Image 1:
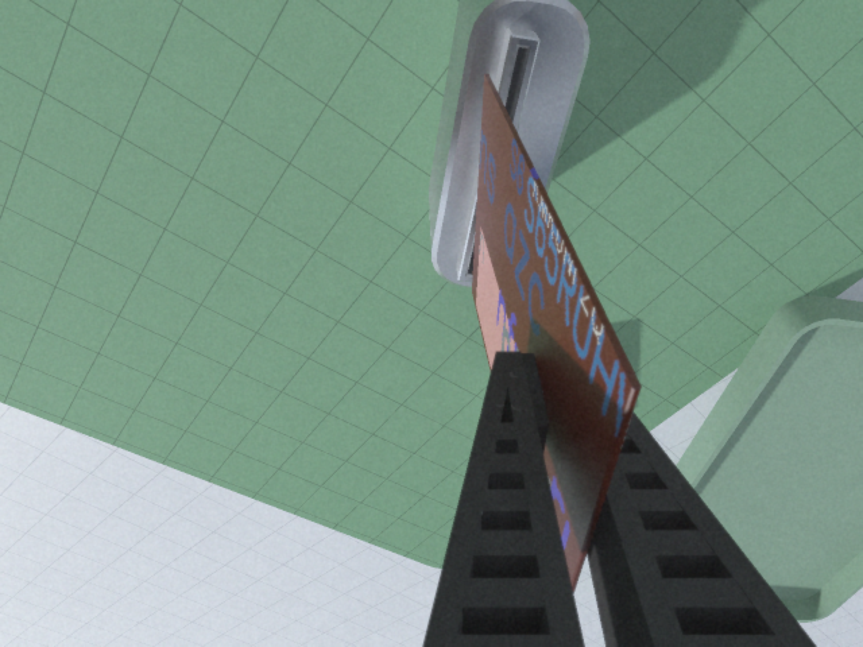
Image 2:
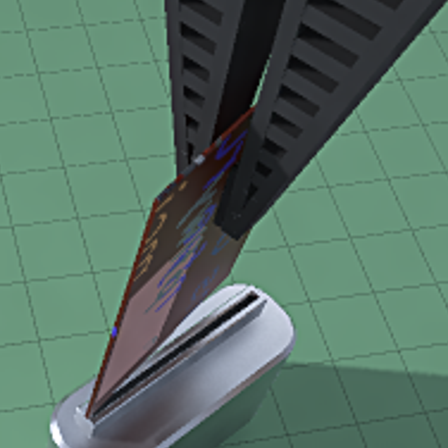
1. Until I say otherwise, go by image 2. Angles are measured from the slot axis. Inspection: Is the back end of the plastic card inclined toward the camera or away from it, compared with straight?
The back end is inclined 4° toward the camera.
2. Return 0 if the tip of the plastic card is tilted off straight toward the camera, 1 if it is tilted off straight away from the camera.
1
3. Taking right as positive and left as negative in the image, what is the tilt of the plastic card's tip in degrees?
-3°
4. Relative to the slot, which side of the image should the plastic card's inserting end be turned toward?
Right
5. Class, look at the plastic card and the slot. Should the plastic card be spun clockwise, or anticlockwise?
clockwise
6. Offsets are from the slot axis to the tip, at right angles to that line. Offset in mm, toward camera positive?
2 mm
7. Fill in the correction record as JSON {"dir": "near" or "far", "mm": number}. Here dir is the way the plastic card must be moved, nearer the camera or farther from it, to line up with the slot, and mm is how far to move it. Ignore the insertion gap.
{"dir": "far", "mm": 2}
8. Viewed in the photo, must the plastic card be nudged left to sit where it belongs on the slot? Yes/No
No
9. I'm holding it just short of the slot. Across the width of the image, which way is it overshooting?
To the left.
